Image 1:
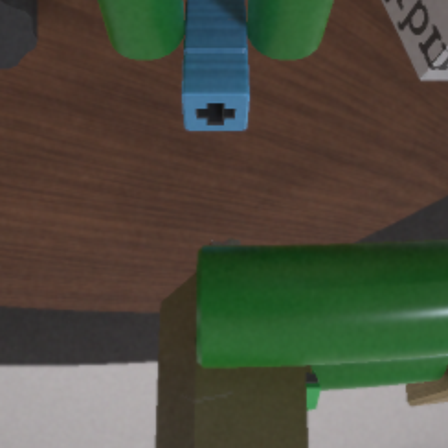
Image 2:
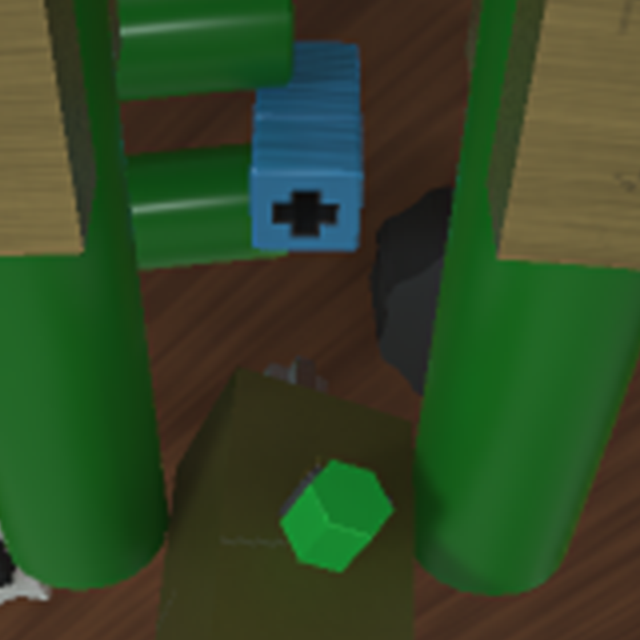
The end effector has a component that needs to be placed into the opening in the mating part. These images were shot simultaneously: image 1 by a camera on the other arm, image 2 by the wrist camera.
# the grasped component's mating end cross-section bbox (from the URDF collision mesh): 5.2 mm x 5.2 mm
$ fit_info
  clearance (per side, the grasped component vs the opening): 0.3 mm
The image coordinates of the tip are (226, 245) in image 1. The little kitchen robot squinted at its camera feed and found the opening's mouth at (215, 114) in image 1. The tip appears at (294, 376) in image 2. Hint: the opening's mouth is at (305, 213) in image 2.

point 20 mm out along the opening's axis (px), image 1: (215, 229)
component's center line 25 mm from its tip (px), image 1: (227, 423)
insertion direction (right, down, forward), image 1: [0.00, -0.85, 0.53]
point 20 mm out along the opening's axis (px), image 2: (303, 364)
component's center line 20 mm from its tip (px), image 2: (282, 576)
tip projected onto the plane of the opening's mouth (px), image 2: (298, 201)
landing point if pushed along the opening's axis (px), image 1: (225, 111)
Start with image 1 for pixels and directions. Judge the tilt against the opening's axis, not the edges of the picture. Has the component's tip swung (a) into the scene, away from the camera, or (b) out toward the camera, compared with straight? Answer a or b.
a
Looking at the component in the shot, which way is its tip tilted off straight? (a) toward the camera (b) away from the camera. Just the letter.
b
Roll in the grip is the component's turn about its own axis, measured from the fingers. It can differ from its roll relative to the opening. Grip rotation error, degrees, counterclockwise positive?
-23°
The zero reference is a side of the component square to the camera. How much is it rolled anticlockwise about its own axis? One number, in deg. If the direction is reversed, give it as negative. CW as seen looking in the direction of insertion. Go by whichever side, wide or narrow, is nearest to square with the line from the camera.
-24
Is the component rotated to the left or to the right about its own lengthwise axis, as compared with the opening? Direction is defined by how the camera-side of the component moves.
right
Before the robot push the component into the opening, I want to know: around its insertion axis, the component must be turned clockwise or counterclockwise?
Counterclockwise
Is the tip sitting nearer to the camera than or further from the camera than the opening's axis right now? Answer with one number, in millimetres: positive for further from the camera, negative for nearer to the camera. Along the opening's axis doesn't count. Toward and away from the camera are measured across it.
-0.7
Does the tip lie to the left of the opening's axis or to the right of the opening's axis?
right
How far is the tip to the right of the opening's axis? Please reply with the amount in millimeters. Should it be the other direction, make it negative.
1.6
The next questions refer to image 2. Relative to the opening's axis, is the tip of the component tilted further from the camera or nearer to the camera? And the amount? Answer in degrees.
0°
